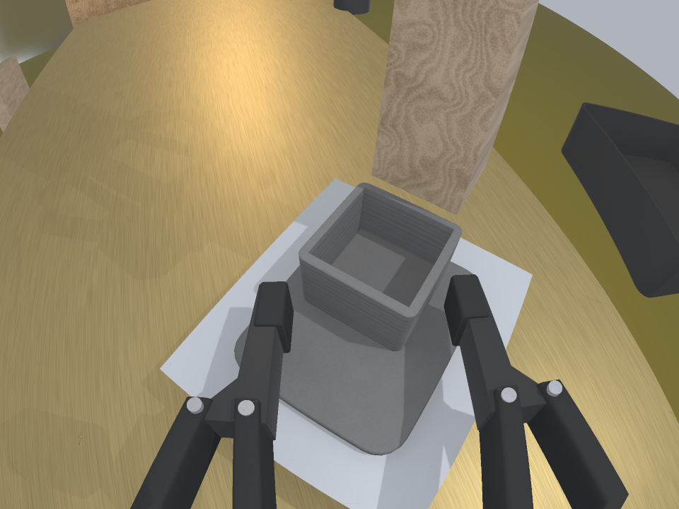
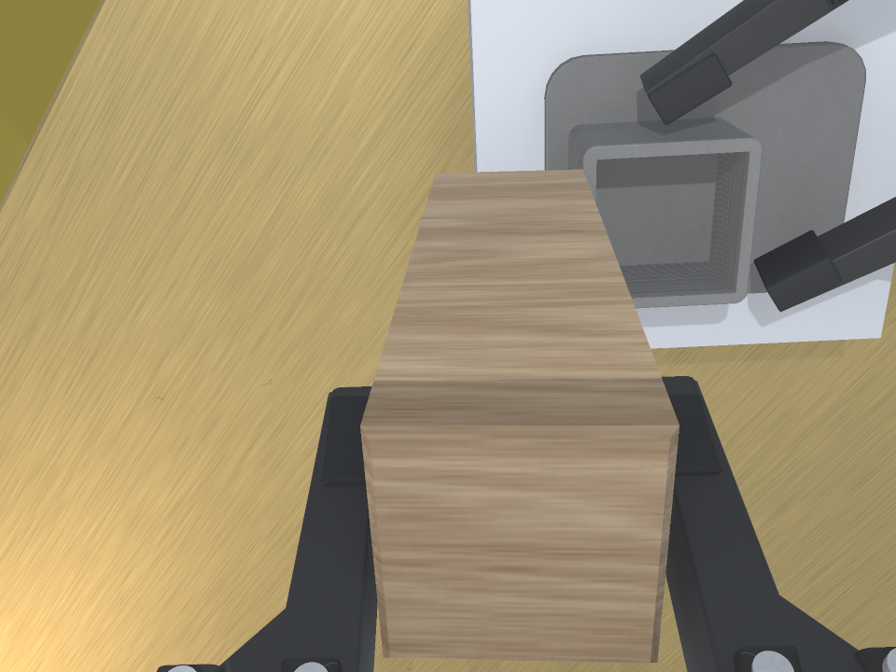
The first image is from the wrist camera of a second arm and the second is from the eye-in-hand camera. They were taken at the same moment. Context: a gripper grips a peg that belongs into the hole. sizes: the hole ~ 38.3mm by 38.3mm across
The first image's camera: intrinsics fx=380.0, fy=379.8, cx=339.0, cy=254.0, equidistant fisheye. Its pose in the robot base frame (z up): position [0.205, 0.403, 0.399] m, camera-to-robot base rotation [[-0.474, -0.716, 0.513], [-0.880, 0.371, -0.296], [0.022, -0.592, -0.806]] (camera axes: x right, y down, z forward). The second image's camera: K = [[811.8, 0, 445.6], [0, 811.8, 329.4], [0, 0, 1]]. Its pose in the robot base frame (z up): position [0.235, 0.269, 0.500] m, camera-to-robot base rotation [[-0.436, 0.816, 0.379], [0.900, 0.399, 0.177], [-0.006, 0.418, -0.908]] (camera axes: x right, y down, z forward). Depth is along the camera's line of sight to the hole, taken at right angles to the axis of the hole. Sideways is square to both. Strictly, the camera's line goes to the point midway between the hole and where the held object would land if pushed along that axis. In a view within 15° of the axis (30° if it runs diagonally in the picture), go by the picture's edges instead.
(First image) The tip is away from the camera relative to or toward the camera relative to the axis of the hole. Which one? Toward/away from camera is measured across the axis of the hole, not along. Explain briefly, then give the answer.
The first image: tip at (431, 173), hole at (385, 240)
The second image: tip at (509, 239), hole at (668, 228)
Let g be the gap along the axis, d the offset away from the first image's camera, and s the offset to the right in the first image
s ≈ 11.3 mm
In the first image it looks 31.1 mm out along the axis: 0.63 g + 0.77 d - 0.05 s = 31.1
In the second image it looks -33.0 mm across the axis (right is positive): -0.93 d + 0.37 s = -33.0
Solving: g = 1.4 mm, d = 40.0 mm
Final answer: Away
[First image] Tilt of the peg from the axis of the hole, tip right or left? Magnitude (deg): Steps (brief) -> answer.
Tip at (431, 173)
50 mm back along its center line: (459, 62)
If it were straight, that would be at (456, 64)
The difference has a component of 2.2 px right
At about 2.96 px/mm, that's 2.2 / 2.96 = 0.7 mm
Its rear end leans asin(0.7 / 50) = 1° that way, so its tip points left
Final answer: 1 degree left
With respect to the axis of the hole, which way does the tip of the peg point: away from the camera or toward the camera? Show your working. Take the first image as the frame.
Tip at (431, 173)
50 mm back along its center line: (459, 62)
If it were straight, that would be at (456, 64)
The difference has a component of 2.9 px away from the camera
At about 1.09 px/mm, that's 2.9 / 1.09 = 2.7 mm
Its rear end leans asin(2.7 / 50) = 3° that way, so its tip points toward the camera
Final answer: Toward
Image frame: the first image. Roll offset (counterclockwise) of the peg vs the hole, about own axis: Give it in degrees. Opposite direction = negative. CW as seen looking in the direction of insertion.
-1
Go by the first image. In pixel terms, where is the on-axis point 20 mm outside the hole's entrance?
(392, 200)
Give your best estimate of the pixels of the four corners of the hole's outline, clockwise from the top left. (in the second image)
(596, 159), (750, 151), (735, 293), (593, 300)
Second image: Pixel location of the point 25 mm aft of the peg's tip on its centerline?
(510, 274)
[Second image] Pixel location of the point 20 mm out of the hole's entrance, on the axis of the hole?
(689, 254)
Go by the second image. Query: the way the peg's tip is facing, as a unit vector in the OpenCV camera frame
[0.06, -0.42, 0.91]
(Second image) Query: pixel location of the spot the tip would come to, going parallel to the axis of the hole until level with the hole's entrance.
(509, 238)
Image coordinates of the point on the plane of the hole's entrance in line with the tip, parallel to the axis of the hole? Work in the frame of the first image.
(430, 175)
